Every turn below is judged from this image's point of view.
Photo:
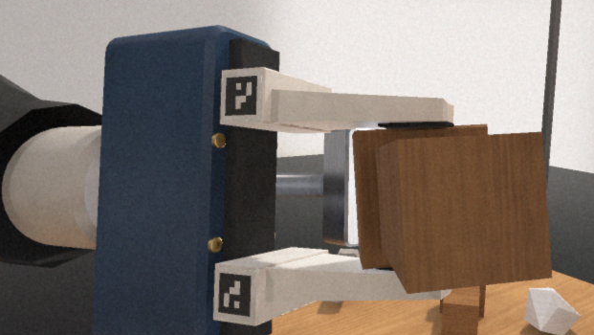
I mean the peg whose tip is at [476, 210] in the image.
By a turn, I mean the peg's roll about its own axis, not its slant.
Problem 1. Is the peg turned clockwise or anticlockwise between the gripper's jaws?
anticlockwise
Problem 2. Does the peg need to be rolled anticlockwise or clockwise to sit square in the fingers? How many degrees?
4 degrees clockwise
